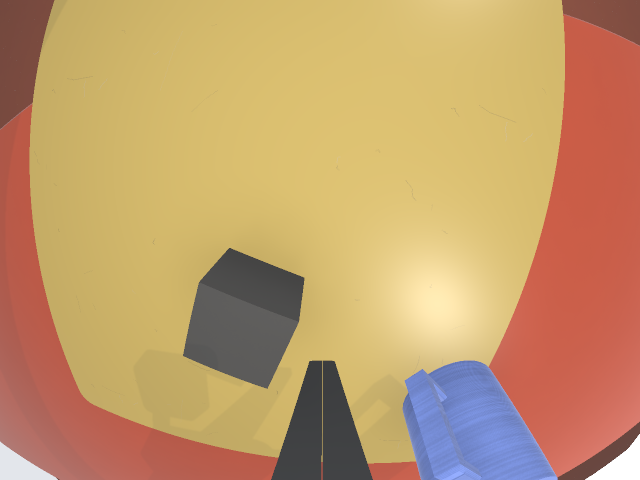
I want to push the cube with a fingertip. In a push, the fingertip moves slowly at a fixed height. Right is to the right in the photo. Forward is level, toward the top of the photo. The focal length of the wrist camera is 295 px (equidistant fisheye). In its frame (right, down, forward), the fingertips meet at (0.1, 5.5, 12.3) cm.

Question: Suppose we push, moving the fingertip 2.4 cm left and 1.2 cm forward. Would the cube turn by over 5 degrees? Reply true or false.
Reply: false
